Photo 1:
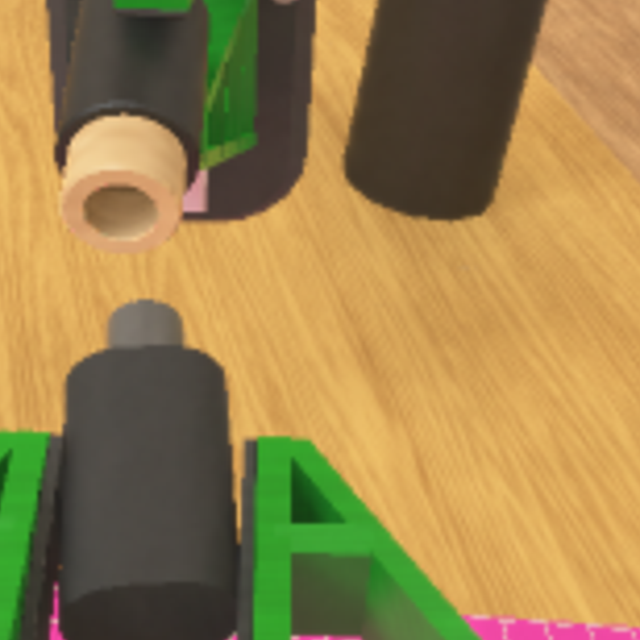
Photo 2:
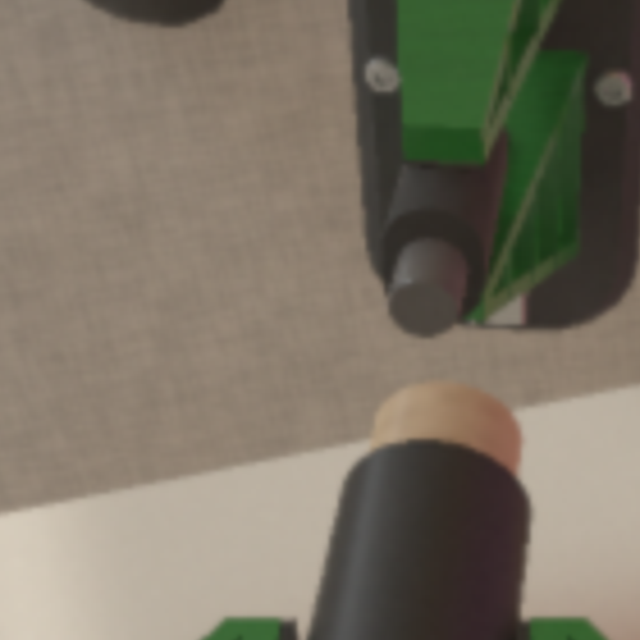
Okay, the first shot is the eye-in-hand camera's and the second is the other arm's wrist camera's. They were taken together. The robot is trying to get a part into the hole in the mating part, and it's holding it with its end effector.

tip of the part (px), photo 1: (144, 325)
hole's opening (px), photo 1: (120, 212)
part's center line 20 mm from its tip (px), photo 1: (149, 507)
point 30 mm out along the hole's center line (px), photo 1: (91, 444)
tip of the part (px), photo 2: (422, 310)
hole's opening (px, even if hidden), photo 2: (449, 432)
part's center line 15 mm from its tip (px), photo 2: (442, 226)
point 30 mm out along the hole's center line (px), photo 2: (486, 218)
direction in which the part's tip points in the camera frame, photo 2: [-0.10, 0.61, -0.79]
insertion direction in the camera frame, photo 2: [-0.10, 0.68, -0.73]
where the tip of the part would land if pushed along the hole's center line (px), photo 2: (391, 461)
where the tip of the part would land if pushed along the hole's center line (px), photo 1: (159, 176)

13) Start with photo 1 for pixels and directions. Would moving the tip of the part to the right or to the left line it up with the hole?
left

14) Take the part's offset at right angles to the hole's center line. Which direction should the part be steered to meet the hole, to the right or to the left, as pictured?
It should be steered to the left.

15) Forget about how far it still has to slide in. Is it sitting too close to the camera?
Yes

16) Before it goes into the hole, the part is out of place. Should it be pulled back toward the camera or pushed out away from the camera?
Pushed out

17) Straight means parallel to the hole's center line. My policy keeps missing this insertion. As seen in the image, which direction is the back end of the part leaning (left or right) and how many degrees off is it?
Right, 5 degrees

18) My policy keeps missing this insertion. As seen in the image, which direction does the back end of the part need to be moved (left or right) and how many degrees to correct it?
Left, 5 degrees
